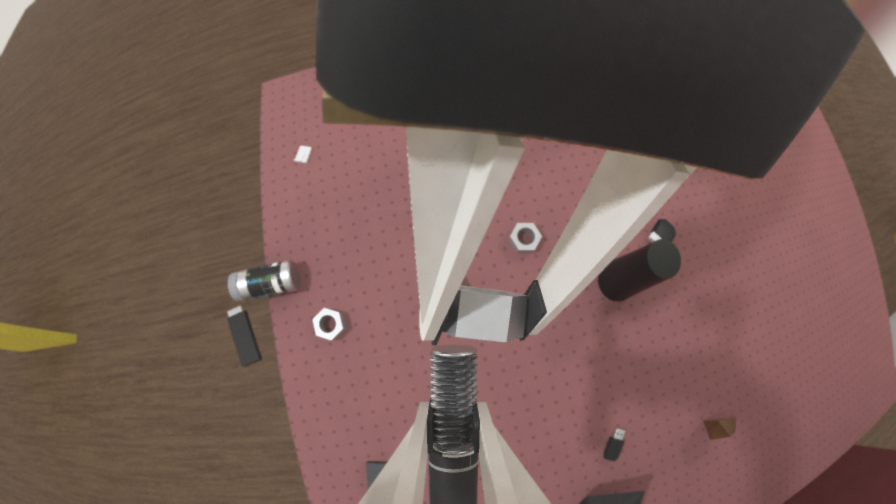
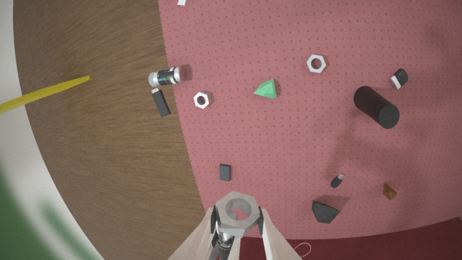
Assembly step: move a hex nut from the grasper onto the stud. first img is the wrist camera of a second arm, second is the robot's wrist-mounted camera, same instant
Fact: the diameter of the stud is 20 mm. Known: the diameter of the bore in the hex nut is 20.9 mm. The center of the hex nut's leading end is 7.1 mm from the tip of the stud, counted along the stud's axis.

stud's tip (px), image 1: [453, 348]
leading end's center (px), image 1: [477, 332]
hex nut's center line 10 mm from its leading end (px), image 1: [481, 307]
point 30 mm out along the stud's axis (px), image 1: [453, 275]
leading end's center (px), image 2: [235, 219]
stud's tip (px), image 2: [226, 217]
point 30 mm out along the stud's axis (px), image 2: [225, 197]
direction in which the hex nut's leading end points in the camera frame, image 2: [-0.11, 0.80, 0.60]
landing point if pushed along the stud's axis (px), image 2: [235, 223]
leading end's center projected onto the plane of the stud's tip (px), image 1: [477, 350]

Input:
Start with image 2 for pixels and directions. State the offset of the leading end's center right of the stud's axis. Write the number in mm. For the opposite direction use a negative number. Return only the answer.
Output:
8

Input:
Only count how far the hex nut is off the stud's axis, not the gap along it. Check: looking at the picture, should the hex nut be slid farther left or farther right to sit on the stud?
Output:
Farther left

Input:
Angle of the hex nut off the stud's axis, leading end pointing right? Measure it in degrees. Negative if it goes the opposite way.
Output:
-6

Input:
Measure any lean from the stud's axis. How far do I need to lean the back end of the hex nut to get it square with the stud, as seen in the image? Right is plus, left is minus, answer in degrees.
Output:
-6°

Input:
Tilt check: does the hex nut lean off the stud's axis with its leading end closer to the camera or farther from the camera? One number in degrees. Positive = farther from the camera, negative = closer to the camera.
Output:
4

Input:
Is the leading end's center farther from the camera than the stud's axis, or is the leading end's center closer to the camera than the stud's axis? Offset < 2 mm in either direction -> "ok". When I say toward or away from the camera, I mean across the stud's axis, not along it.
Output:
closer
